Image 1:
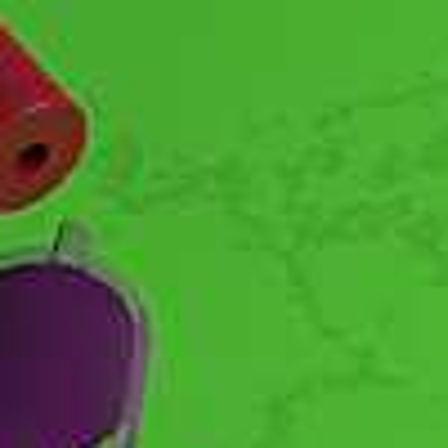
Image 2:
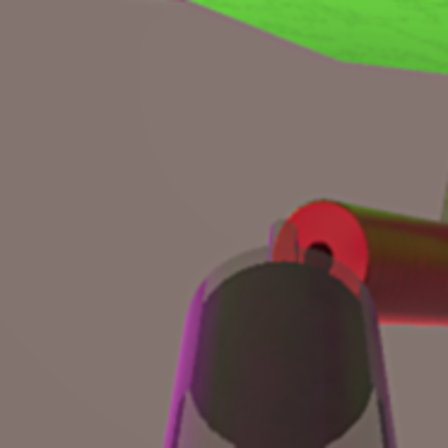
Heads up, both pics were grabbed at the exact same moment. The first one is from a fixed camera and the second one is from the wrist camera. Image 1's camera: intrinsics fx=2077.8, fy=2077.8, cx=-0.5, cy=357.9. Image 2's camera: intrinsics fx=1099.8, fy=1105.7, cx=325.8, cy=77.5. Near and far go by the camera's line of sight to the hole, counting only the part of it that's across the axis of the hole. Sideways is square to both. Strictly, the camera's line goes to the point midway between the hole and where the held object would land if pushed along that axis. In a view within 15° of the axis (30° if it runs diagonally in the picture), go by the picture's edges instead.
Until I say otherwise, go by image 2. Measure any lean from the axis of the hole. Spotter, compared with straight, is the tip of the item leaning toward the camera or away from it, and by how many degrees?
Away from the camera, 39°
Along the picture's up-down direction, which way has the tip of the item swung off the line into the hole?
Upward
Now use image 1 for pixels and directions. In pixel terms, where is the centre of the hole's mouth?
[30, 160]
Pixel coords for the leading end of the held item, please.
[74, 234]
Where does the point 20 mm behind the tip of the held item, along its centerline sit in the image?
[51, 327]
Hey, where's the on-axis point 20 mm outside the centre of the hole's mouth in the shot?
[143, 289]
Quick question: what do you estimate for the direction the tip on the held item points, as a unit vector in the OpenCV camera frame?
[0.13, -0.48, 0.87]
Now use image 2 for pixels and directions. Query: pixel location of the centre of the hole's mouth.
[318, 259]
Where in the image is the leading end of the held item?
[283, 231]
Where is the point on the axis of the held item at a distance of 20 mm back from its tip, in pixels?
[282, 322]
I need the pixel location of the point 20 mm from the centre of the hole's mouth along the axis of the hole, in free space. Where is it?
[214, 247]
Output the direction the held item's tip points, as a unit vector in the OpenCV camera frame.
[-0.03, -0.31, 0.95]
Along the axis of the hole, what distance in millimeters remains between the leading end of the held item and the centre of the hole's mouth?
8.6 mm
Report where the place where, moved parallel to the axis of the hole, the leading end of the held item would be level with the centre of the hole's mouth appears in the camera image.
[325, 237]
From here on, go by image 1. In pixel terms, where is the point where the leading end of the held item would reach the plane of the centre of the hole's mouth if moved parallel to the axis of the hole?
[26, 180]
